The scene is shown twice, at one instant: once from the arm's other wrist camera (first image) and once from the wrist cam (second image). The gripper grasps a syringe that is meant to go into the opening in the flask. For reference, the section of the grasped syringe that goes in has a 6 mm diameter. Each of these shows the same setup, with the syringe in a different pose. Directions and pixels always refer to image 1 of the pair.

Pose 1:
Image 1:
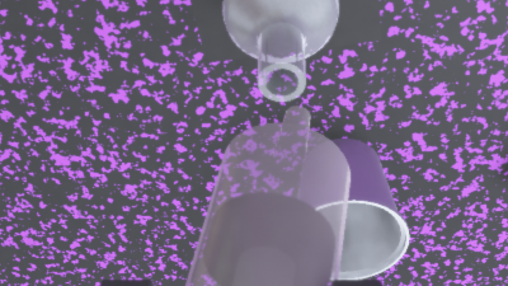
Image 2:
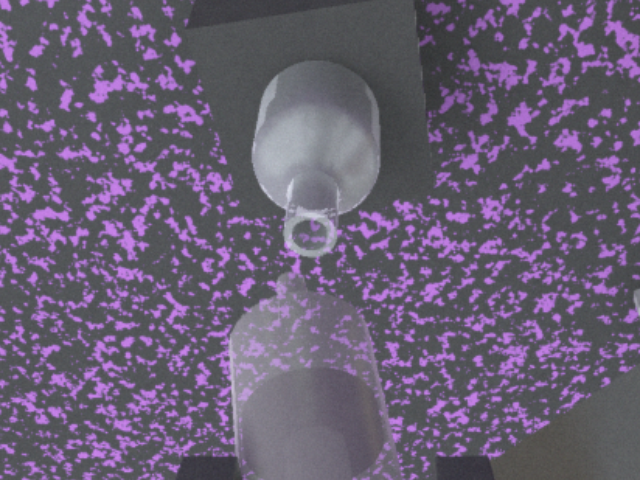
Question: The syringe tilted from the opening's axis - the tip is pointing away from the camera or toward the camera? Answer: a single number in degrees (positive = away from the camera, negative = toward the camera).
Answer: 1
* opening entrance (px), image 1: (281, 82)
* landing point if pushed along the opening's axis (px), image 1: (296, 77)

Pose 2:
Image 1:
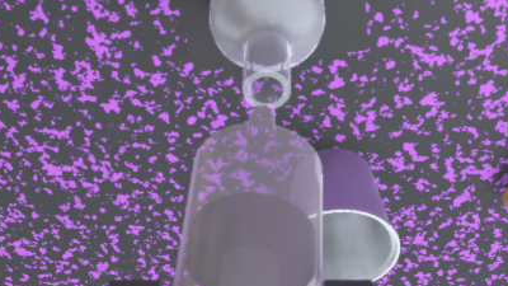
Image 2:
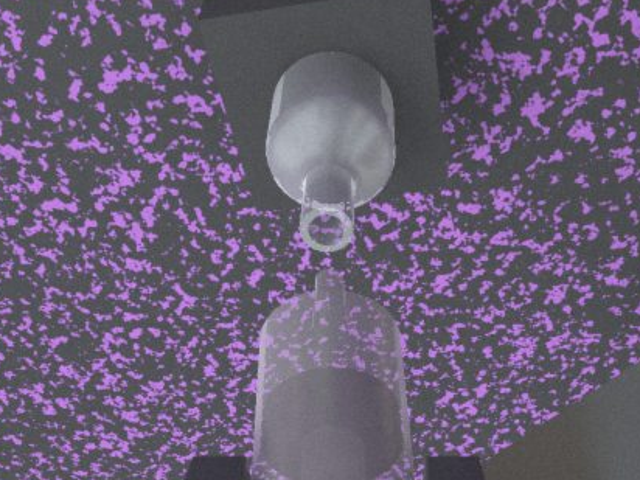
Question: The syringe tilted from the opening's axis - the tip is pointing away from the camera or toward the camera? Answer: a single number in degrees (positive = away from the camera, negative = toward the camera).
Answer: 0
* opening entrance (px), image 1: (266, 90)
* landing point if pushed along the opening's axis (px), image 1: (262, 80)

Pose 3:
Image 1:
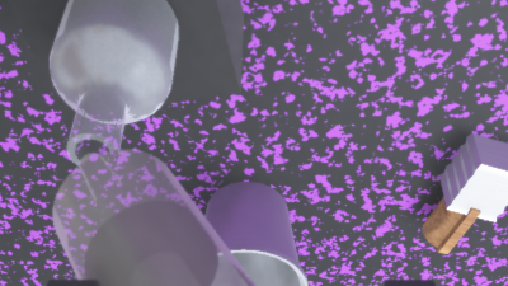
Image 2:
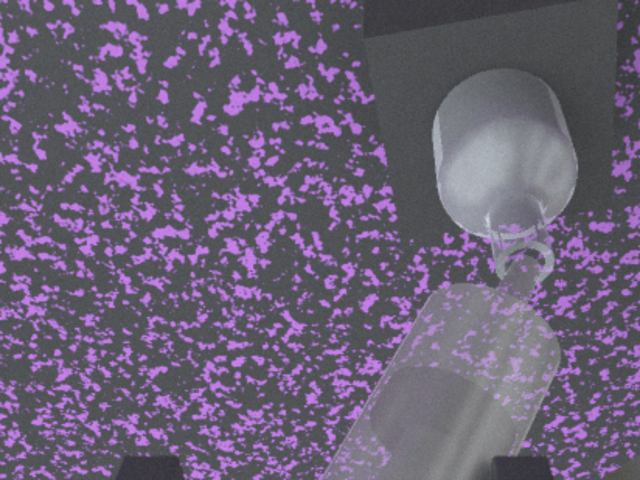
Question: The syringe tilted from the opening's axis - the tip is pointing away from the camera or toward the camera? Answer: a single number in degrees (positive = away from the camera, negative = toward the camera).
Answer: 19
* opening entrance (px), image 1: (92, 152)
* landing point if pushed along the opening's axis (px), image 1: (93, 157)

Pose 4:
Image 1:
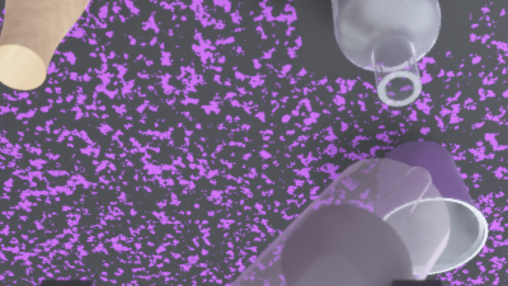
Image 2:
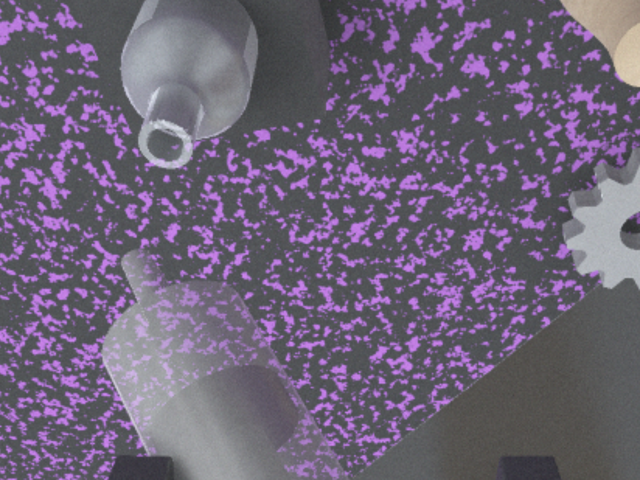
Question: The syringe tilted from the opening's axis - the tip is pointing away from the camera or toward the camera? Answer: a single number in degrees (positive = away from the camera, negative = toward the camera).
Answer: 22
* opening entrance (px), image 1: (399, 89)
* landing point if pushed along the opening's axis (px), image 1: (400, 80)

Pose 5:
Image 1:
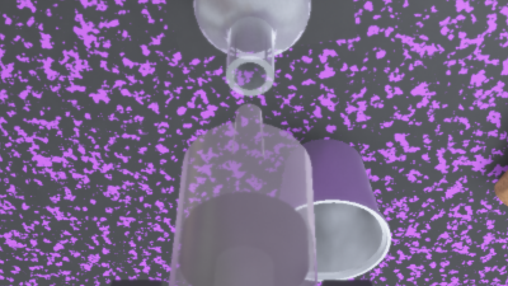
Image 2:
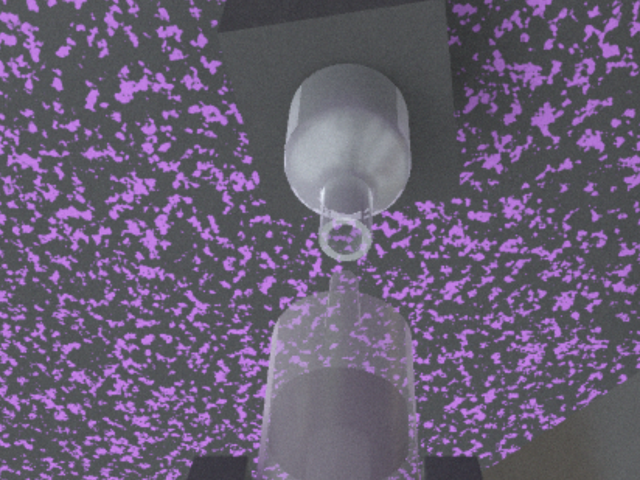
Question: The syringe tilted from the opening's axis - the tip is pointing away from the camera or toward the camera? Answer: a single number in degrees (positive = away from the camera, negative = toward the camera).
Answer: 0
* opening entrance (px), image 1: (250, 76)
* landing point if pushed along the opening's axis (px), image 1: (250, 76)

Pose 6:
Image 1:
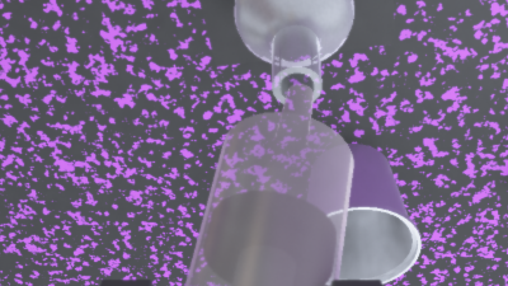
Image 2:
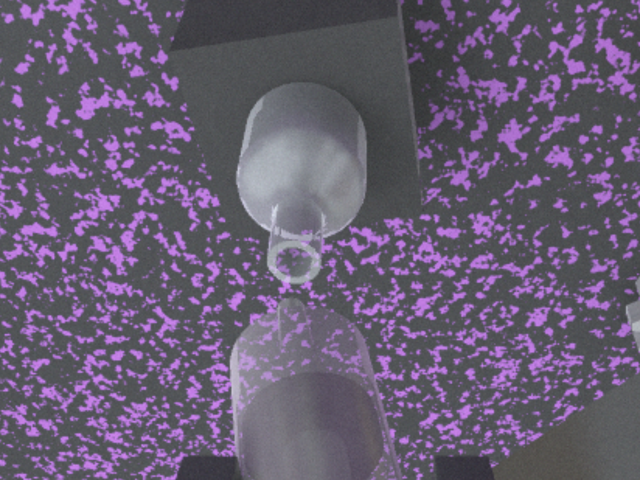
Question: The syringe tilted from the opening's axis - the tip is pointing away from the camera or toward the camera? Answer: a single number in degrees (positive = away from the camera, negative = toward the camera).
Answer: -6
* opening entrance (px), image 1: (297, 87)
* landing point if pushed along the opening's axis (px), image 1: (299, 68)
